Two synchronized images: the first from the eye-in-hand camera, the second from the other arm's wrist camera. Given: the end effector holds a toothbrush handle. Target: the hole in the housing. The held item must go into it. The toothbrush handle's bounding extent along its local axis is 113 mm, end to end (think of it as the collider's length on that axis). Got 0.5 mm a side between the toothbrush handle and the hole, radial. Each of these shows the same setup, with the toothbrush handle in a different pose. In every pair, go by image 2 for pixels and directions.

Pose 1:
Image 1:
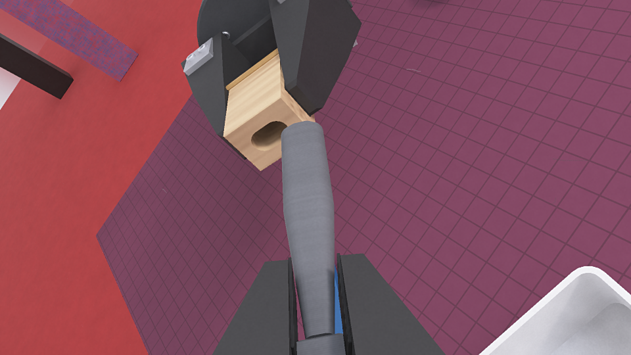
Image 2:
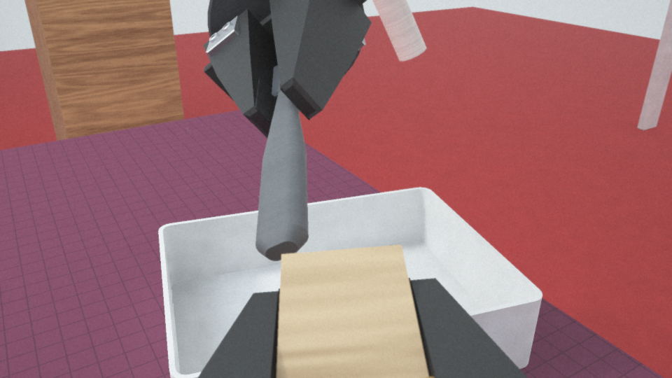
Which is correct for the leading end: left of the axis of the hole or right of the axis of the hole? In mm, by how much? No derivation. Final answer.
left, 15.7 mm

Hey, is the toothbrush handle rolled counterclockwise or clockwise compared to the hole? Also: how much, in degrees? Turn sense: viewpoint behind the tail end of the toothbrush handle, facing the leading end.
clockwise, 24°

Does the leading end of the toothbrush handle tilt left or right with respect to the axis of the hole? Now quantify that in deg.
0°

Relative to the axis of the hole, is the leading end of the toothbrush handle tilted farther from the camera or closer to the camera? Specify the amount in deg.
0°

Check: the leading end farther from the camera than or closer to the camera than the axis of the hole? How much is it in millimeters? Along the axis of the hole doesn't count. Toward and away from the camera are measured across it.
closer, 0.1 mm

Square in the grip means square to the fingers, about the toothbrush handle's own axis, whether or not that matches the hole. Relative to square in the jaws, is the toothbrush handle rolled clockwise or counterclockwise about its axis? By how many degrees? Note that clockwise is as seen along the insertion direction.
counterclockwise, 9°

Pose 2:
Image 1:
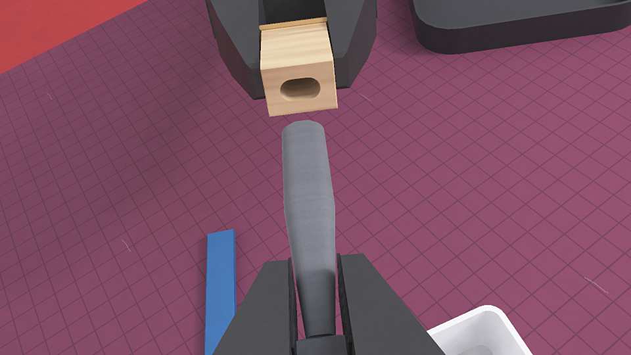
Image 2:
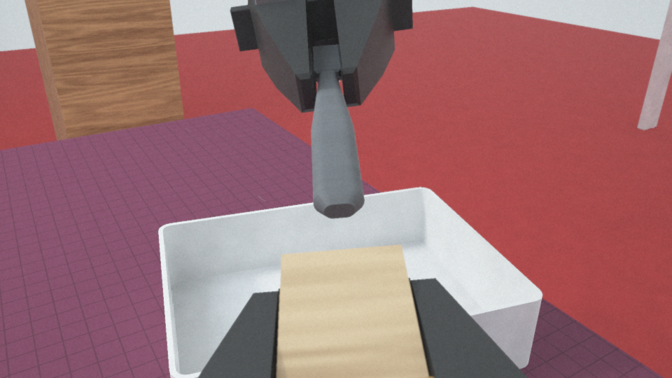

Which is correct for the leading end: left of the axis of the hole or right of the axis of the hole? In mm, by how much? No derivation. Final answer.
right, 0.4 mm

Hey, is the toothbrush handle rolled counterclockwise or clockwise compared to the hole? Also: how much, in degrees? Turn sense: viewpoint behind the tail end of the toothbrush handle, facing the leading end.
0°

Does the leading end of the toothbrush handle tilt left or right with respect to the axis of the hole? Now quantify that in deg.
0°

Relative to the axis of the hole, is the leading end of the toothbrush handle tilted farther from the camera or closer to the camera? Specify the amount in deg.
0°

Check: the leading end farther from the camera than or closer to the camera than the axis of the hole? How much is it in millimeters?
farther, 0.1 mm

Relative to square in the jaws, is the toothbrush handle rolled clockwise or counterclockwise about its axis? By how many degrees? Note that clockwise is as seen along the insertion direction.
counterclockwise, 3°

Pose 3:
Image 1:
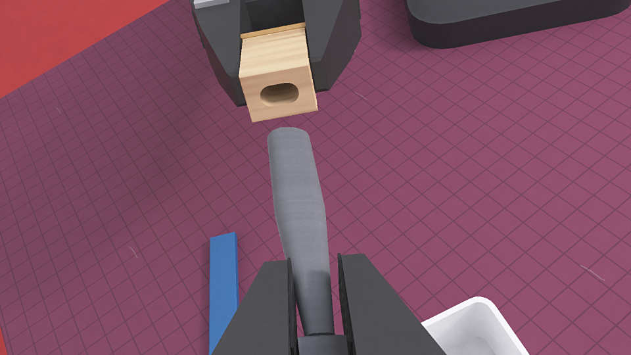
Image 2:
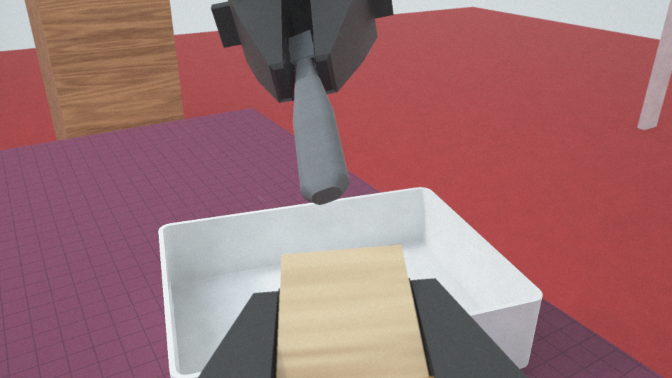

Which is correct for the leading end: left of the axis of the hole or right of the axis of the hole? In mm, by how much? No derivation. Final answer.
left, 3.0 mm

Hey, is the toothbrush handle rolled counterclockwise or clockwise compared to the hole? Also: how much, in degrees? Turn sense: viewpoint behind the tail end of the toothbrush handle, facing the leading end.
clockwise, 16°

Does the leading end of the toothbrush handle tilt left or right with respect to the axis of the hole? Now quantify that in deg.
right, 4°

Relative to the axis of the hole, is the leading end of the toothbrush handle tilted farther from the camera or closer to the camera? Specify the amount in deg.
farther, 1°

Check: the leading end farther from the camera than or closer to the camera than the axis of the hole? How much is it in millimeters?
closer, 1.8 mm

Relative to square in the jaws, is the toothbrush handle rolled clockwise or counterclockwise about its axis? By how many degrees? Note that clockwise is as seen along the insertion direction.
clockwise, 9°

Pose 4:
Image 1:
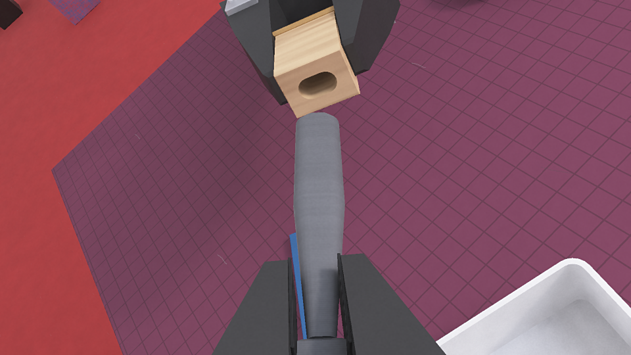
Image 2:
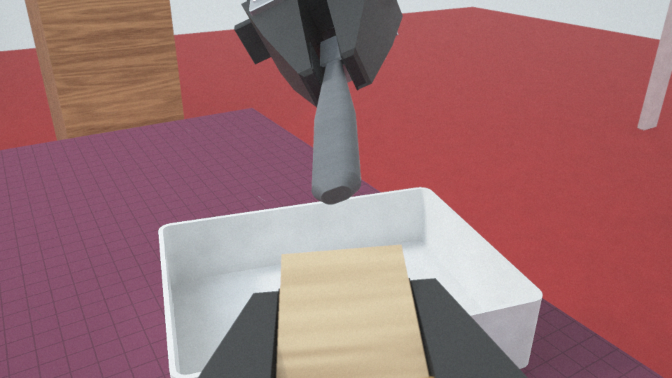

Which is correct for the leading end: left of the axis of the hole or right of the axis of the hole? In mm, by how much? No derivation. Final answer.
left, 0.2 mm

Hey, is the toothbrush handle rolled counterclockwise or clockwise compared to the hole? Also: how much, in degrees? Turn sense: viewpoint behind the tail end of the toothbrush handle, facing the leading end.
clockwise, 21°

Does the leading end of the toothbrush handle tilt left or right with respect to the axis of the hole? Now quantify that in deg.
left, 2°

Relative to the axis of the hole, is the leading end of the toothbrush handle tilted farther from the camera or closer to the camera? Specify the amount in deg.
closer, 1°

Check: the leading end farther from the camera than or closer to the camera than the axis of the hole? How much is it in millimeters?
closer, 3.8 mm

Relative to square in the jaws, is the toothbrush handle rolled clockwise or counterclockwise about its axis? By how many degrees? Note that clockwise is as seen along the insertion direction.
0°
